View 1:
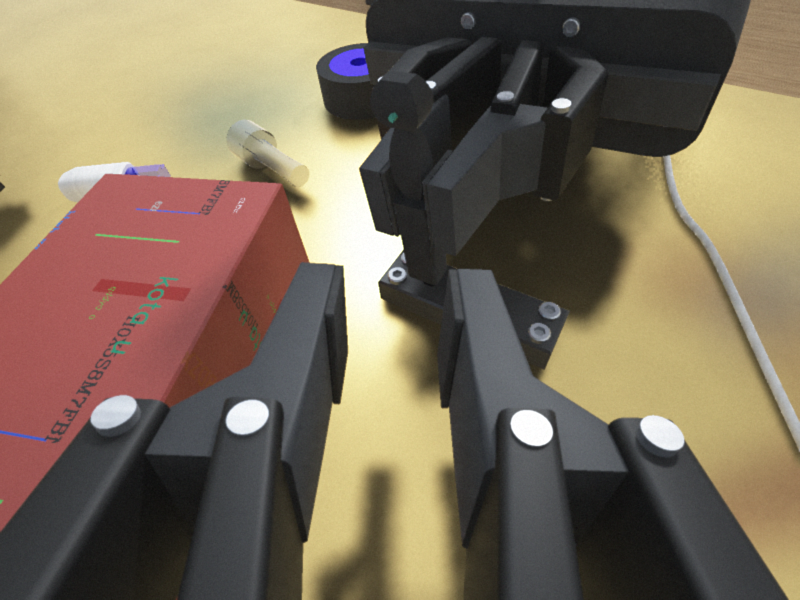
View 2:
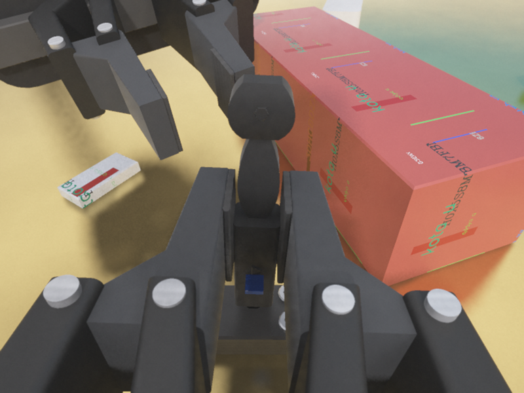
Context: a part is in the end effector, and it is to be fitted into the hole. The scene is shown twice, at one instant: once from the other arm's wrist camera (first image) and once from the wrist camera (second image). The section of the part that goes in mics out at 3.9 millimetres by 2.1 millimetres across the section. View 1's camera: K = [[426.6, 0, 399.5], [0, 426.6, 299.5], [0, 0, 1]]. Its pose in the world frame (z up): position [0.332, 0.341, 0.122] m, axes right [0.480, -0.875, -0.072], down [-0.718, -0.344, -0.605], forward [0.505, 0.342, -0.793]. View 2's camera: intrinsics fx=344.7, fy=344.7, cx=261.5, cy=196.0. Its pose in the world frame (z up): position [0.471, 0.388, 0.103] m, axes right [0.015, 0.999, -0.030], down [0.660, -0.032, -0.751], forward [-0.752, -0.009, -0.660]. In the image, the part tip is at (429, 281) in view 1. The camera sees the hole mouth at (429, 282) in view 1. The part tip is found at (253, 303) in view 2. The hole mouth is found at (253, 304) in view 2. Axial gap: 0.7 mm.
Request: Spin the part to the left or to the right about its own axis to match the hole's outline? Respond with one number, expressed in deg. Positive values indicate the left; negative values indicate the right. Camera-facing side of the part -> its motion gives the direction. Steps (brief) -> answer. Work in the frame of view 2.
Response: Across its bottom, its midline runs from (247, 303) to (260, 303)
Matched to the hole, that would run from (247, 303) to (260, 303)
So it's rolled about 0°
So: 0
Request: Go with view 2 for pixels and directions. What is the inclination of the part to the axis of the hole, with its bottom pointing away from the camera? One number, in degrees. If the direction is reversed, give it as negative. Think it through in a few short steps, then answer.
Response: Bottom at (253, 303)
50 mm back along its center line: (259, 165)
If it were straight, that would be at (242, 170)
The difference has a component of 4.9 px further from the camera
At about 2.87 px/mm, that's 4.9 / 2.87 = 1.7 mm
Its tail end leans asin(1.7 / 50) = 2° that way, so its bottom points nearer to the camera
So: -2
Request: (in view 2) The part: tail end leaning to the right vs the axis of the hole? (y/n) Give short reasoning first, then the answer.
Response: Bottom at (253, 303)
50 mm back along its center line: (259, 165)
If it were straight, that would be at (242, 170)
The difference has a component of 17.4 px to the right
At about 4.81 px/mm, that's 17.4 / 4.81 = 3.6 mm
Its tail end leans asin(3.6 / 50) = 4° that way, so its bottom points to the left
So: yes
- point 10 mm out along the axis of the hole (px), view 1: (428, 262)
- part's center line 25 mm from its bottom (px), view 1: (420, 226)
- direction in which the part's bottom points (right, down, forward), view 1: [0.15, 0.60, 0.79]
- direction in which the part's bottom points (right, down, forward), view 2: [-0.04, 0.78, 0.63]
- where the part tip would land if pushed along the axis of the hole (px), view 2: (253, 304)
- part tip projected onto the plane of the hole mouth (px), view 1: (429, 282)
